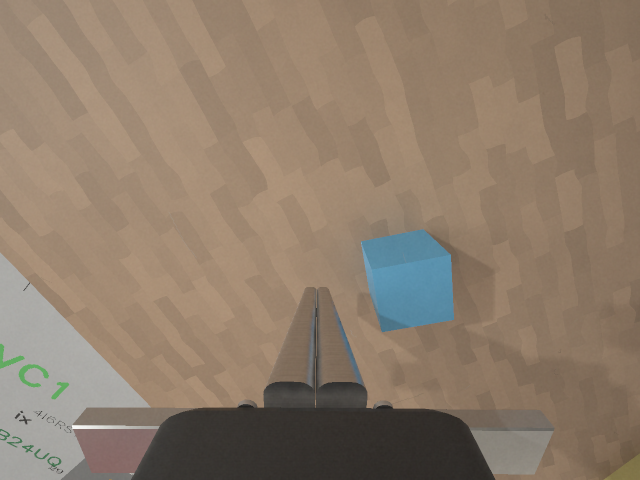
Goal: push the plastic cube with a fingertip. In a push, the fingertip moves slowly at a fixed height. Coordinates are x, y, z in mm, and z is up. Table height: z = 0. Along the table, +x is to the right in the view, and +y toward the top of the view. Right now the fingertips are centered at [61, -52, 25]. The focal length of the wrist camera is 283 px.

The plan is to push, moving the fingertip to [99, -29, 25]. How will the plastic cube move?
It slides, and turns clockwise by about 35° (seen from above).

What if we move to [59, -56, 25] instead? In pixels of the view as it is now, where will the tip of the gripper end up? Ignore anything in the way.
[312, 307]

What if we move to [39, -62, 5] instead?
[278, 296]

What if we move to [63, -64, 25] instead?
[319, 319]

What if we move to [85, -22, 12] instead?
[362, 237]

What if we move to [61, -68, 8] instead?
[316, 307]

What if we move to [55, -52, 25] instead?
[303, 300]

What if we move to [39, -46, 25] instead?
[272, 290]
